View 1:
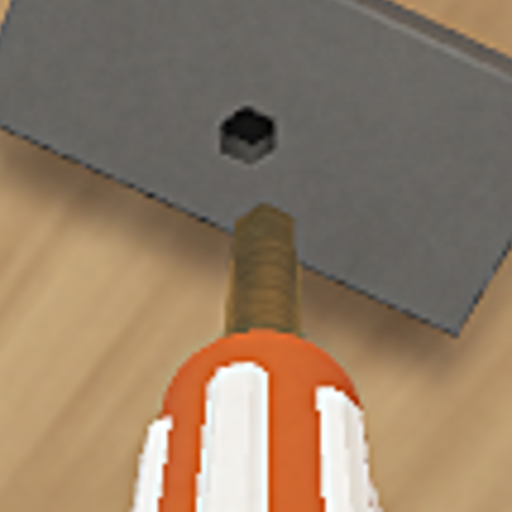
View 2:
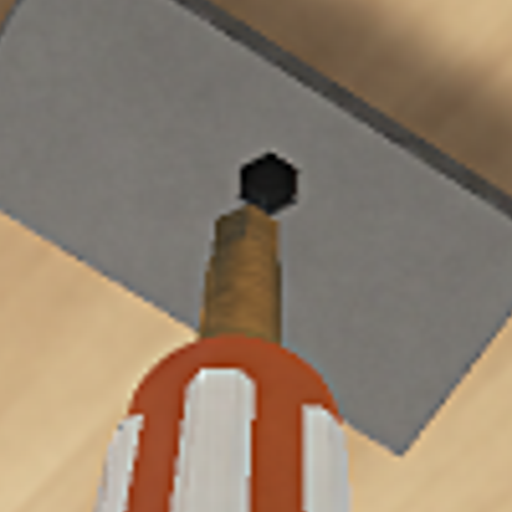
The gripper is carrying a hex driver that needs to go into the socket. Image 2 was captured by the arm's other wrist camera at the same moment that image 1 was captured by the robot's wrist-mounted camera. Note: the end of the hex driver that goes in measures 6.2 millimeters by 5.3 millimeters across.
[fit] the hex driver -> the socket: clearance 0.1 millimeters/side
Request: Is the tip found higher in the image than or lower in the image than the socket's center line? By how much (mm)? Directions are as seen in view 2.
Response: 2 mm higher
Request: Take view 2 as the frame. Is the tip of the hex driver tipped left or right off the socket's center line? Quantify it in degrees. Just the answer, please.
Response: 1.4° right
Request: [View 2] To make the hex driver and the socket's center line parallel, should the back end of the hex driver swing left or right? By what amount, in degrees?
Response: 1.4° right
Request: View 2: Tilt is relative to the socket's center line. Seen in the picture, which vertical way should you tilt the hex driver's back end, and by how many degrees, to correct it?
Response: Up, 2.3°
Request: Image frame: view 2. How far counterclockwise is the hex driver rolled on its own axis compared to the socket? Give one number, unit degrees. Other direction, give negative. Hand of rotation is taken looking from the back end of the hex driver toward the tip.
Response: 0.0
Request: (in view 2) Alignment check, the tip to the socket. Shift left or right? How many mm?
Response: 2 mm right
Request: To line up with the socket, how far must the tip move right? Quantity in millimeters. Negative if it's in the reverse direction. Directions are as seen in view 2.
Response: 2
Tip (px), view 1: (265, 233)
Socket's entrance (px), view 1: (248, 138)
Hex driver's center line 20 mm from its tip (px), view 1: (263, 314)
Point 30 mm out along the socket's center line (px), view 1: (235, 243)
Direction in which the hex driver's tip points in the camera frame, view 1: [0.10, -0.41, 0.91]
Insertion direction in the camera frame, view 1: [0.12, -0.45, 0.89]
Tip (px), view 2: (246, 236)
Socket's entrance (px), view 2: (268, 184)
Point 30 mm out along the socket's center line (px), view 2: (274, 274)
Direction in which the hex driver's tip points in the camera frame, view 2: [0.10, -0.41, 0.91]
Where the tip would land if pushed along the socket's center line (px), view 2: (245, 168)
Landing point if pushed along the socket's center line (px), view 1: (271, 150)
